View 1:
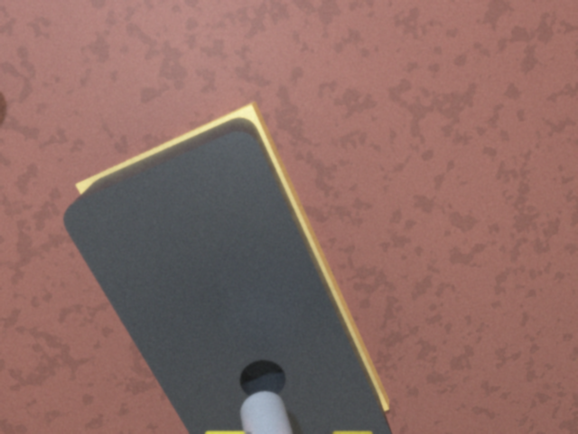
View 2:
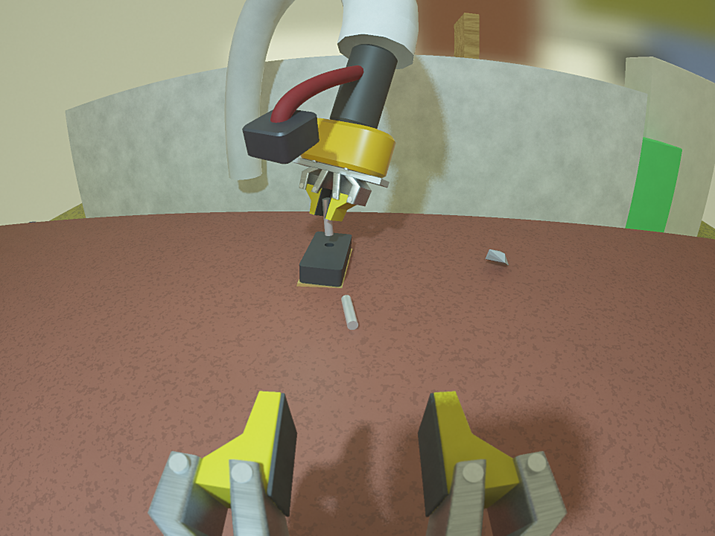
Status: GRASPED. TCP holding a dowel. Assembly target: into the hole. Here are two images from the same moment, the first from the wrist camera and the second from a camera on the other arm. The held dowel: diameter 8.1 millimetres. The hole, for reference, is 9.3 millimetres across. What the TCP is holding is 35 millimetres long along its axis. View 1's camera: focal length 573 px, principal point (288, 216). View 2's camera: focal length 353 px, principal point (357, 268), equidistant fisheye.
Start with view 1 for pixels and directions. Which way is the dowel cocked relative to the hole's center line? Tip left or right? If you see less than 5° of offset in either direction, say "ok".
Left
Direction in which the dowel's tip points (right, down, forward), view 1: [-0.19, -0.31, 0.93]
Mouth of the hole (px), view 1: (262, 379)
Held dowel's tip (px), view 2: (329, 234)
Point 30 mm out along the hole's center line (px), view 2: (330, 216)

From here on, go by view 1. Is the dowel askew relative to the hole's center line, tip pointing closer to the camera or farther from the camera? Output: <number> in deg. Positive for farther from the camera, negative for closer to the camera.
0
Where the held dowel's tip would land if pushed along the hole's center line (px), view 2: (328, 245)
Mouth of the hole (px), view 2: (329, 244)
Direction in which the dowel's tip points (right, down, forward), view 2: [0.05, 0.91, 0.42]
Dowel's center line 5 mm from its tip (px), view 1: (266, 428)

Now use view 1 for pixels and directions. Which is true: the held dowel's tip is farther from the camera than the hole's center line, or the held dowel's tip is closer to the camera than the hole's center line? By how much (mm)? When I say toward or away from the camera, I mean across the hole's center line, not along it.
Closer, 1.3 mm

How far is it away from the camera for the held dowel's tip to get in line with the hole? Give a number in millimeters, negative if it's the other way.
+1.3

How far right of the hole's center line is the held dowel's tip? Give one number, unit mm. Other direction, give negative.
-0.2
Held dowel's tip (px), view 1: (262, 410)
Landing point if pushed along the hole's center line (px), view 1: (261, 374)
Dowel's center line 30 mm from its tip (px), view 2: (326, 204)
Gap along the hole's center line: 11.6 mm
